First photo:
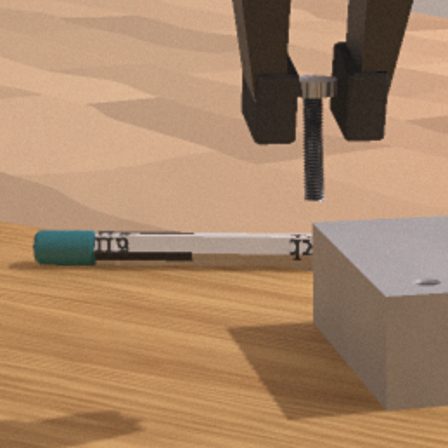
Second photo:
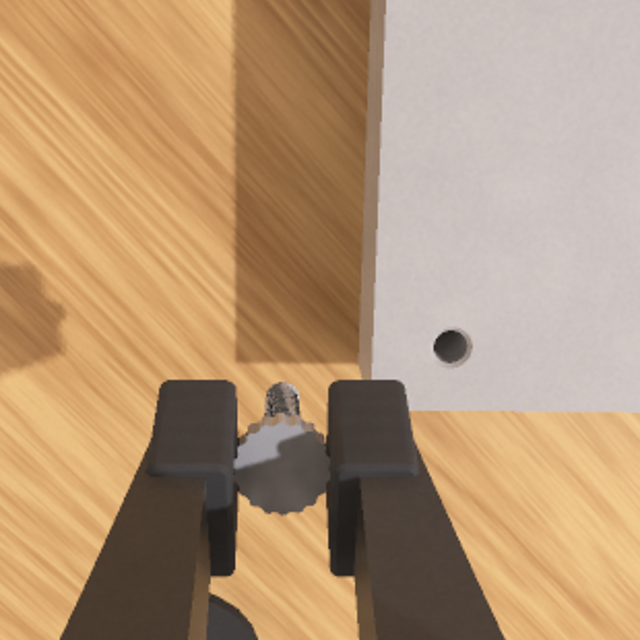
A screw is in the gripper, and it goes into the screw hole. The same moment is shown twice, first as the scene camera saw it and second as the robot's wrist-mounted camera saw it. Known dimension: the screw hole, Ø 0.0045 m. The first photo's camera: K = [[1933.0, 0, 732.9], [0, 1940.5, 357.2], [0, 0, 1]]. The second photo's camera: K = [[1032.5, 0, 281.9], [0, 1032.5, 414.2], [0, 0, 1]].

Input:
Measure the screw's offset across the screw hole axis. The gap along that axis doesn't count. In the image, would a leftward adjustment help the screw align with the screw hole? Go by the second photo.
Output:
No

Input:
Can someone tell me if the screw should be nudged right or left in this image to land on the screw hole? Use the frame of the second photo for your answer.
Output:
It should be nudged right.

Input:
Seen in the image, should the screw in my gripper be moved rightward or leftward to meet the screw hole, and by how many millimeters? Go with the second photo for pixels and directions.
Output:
Rightward, 21.9 mm
